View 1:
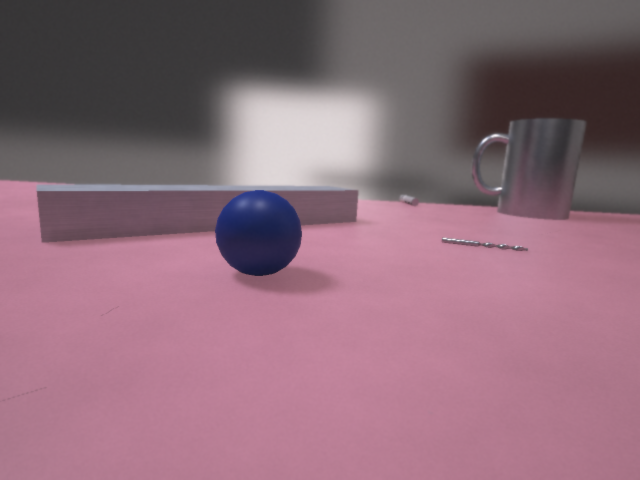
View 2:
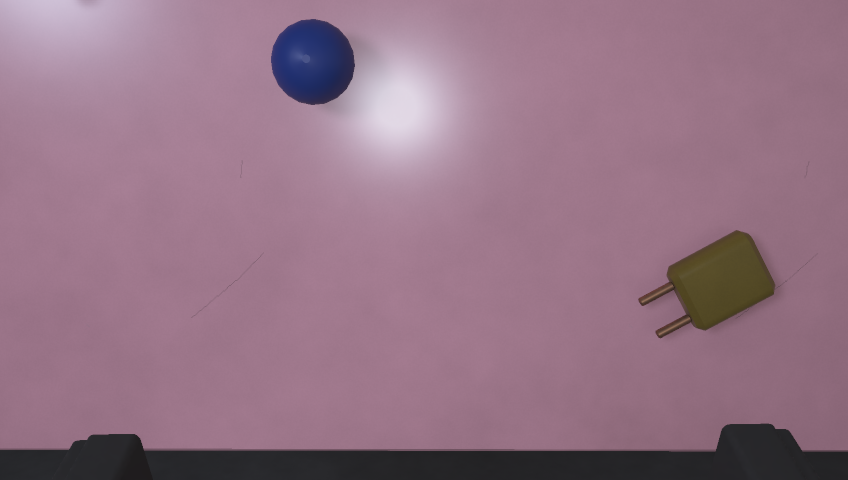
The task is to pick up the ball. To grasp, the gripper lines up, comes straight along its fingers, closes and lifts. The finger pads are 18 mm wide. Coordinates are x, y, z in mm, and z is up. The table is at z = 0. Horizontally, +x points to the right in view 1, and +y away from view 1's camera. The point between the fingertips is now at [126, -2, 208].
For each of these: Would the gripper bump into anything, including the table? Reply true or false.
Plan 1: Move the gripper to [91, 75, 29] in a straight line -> false
